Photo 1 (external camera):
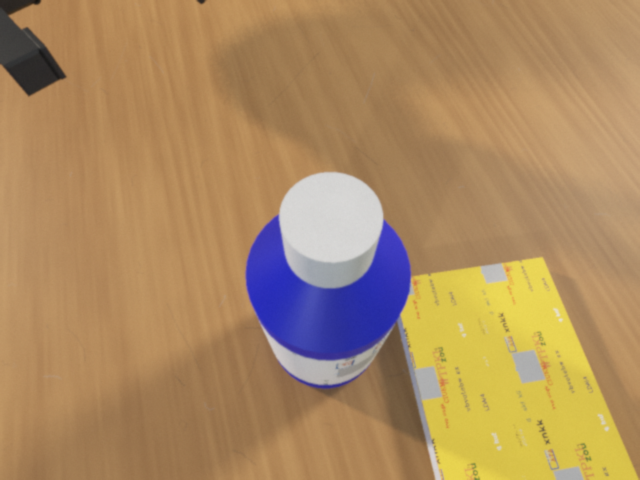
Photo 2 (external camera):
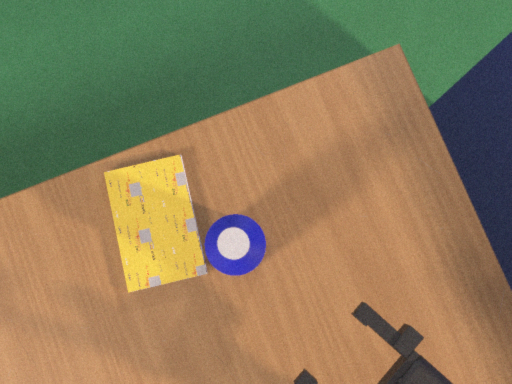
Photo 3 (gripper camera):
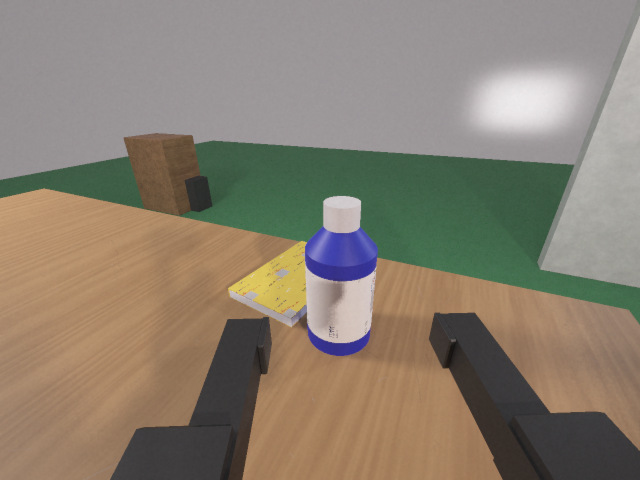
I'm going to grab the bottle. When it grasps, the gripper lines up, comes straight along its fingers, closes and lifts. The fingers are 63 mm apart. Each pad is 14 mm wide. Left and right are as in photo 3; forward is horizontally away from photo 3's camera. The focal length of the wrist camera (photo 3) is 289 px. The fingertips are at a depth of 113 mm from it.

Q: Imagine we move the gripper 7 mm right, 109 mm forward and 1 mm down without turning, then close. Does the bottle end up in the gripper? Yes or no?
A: No

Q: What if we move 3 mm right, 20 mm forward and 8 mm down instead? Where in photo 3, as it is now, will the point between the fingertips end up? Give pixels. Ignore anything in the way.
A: [352, 308]

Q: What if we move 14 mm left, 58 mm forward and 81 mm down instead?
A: [319, 355]
